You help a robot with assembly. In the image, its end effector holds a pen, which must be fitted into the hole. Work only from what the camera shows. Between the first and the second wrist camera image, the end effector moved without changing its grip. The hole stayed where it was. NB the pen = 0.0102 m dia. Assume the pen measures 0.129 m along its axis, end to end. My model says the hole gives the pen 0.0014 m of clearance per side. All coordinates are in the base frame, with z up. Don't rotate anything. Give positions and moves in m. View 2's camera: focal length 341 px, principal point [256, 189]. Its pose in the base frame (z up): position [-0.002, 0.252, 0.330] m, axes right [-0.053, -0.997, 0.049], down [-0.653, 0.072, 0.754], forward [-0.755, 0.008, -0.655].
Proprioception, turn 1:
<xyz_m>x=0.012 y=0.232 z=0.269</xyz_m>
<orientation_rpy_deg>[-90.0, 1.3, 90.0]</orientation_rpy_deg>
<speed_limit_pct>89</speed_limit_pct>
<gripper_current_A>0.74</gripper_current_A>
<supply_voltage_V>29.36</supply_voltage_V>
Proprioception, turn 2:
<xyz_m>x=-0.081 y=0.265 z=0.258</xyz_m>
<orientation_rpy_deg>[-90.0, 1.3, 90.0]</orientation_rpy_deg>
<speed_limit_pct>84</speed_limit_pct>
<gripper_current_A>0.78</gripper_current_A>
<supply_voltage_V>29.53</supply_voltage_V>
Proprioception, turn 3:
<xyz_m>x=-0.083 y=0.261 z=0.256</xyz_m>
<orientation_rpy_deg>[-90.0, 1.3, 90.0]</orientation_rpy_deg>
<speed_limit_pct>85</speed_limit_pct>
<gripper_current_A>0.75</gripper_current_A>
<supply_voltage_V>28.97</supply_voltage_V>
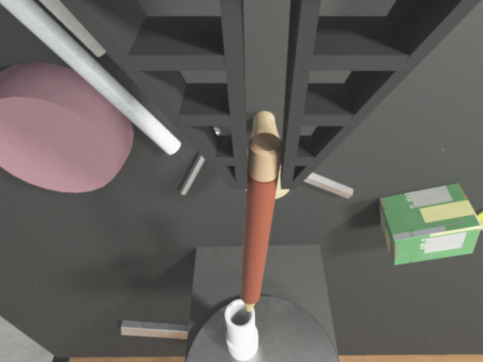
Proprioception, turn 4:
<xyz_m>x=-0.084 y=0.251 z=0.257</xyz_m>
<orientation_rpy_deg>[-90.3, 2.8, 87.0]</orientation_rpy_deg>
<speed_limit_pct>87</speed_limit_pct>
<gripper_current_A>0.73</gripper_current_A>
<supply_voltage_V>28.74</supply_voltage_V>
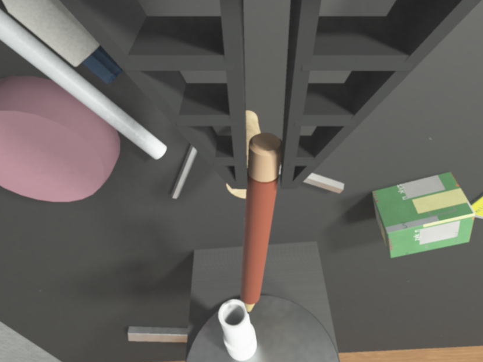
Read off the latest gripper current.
0.73 A
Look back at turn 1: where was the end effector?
x=0.012 y=0.232 z=0.269
